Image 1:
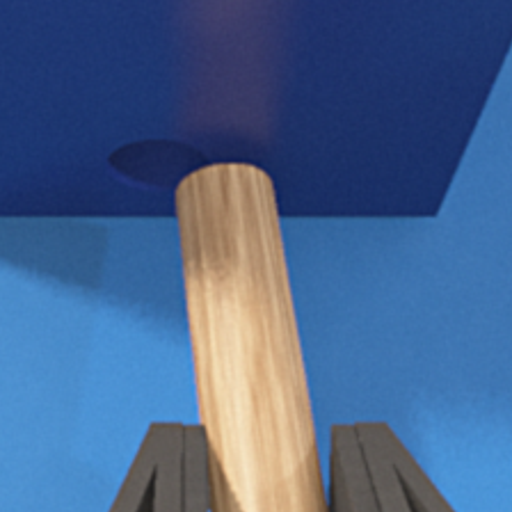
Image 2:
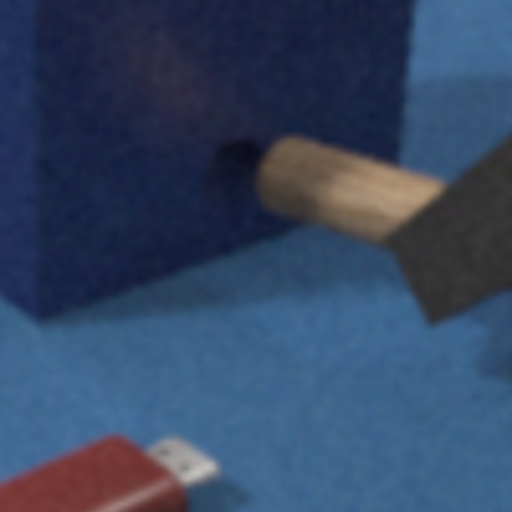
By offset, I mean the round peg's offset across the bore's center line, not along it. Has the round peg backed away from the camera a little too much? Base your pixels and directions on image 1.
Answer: Yes

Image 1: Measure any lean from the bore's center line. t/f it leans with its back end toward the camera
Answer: true

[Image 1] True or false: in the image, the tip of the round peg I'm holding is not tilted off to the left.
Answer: False

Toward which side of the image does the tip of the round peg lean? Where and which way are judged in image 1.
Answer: Left

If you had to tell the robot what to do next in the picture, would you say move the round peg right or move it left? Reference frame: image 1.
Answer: I'd say move it left.
